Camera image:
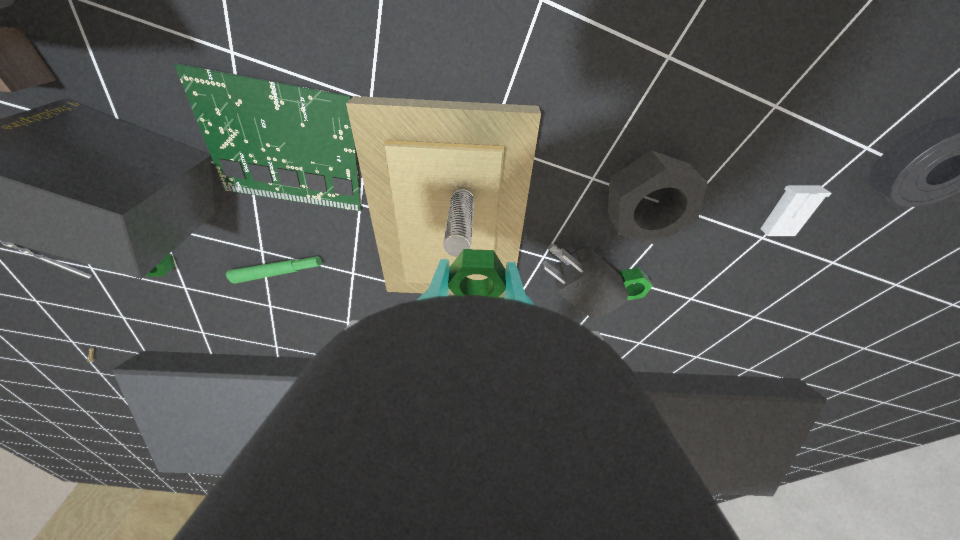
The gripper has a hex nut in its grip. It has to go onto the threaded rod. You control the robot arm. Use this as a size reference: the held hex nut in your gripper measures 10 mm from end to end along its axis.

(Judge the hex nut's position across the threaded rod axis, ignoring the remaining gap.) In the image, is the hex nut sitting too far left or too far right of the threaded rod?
Right
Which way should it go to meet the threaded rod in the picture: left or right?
Left
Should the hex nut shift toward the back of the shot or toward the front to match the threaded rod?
Toward the back
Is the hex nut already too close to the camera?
Yes
